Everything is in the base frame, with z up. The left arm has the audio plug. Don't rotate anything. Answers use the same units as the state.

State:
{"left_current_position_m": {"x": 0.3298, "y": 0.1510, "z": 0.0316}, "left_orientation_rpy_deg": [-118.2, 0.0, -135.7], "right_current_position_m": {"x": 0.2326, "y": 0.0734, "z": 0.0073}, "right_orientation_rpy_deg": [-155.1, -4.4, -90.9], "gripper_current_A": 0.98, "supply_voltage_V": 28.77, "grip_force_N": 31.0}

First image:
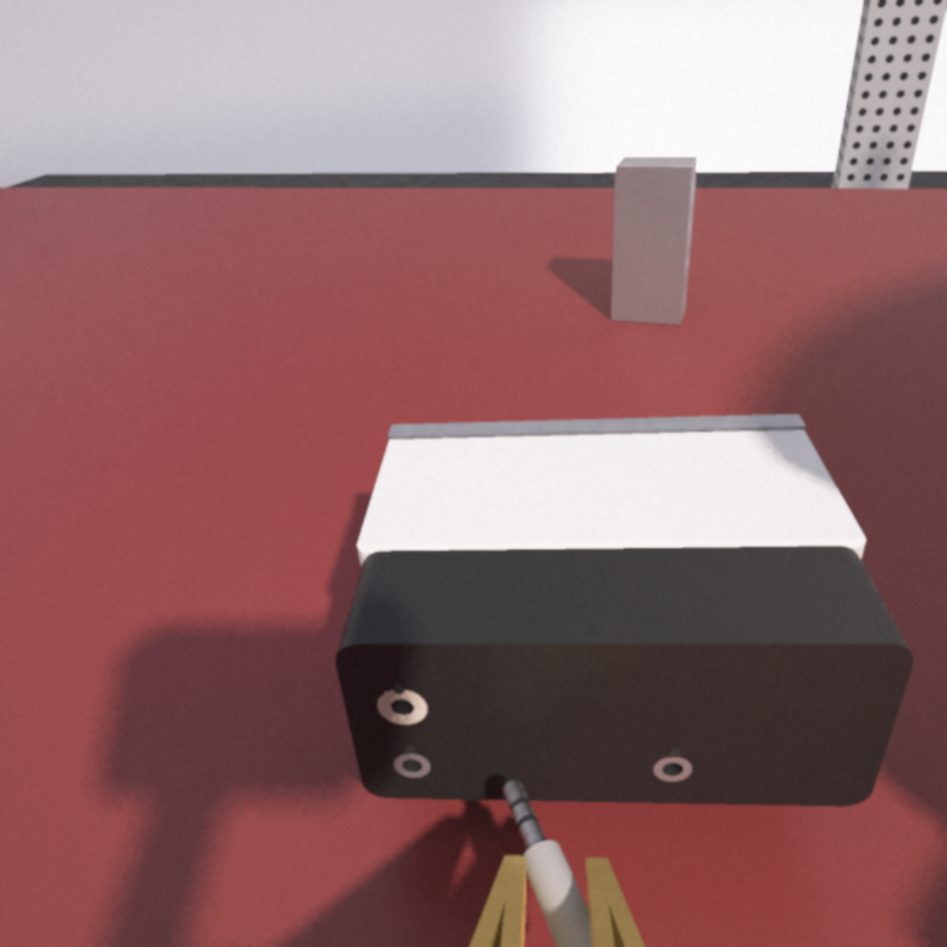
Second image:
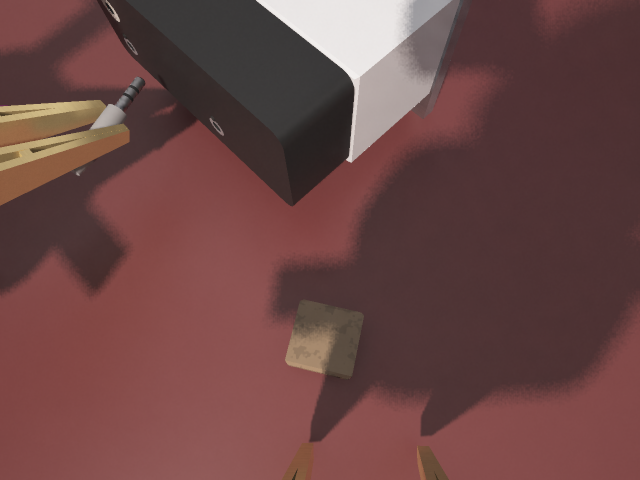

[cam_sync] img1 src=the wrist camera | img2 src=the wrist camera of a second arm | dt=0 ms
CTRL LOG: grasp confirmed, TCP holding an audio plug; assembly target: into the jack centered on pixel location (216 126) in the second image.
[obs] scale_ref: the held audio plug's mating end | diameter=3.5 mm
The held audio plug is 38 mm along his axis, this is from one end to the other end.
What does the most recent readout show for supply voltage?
28.77 V
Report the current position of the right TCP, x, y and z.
{"x": 0.2326, "y": 0.0734, "z": 0.0073}
